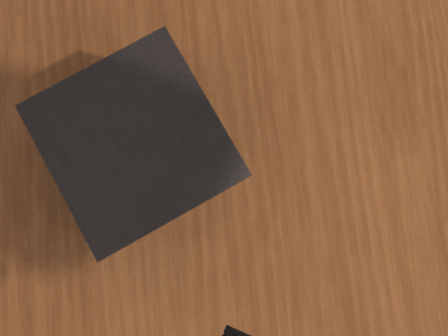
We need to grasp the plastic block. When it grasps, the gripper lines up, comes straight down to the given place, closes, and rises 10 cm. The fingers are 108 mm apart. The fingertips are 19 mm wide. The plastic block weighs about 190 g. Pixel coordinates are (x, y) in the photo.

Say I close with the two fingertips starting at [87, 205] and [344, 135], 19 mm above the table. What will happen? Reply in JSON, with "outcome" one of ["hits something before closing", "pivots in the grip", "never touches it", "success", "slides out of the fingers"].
{"outcome": "hits something before closing"}
